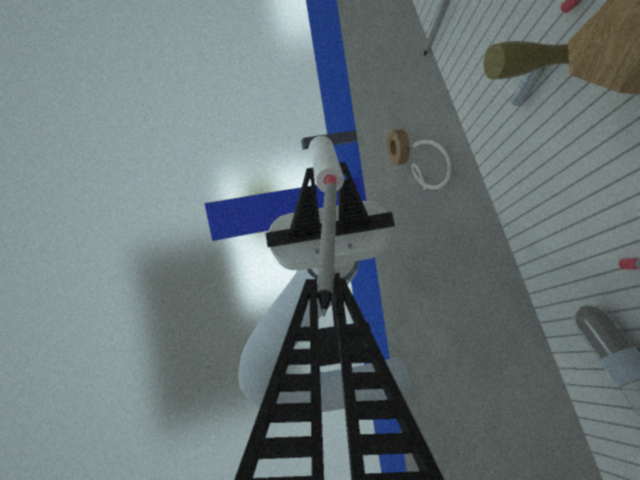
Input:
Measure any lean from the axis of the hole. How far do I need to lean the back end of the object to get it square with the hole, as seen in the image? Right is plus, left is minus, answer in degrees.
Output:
8°

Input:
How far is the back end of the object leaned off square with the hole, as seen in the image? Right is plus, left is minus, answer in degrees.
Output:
-8°

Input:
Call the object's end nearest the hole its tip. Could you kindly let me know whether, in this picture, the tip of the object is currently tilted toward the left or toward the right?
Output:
The tip is tilted toward the right.

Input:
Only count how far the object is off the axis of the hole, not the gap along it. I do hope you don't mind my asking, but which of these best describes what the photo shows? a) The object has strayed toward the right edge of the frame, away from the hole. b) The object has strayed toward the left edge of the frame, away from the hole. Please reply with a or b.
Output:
a

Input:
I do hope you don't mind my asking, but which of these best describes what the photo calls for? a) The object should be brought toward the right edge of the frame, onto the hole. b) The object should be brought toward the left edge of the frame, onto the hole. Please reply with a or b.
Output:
b

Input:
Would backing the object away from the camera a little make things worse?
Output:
No

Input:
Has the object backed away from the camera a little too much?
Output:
No

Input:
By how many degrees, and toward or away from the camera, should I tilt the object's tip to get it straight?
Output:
4 degrees, toward the camera.
